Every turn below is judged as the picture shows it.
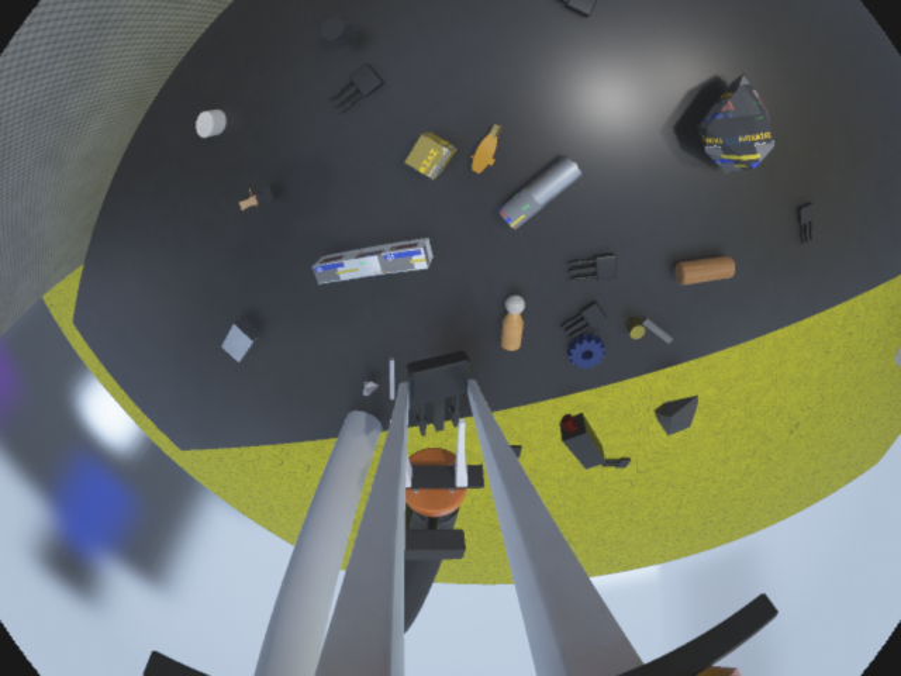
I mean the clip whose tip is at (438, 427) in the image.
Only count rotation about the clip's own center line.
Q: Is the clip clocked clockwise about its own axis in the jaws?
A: no

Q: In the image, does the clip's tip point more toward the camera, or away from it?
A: away
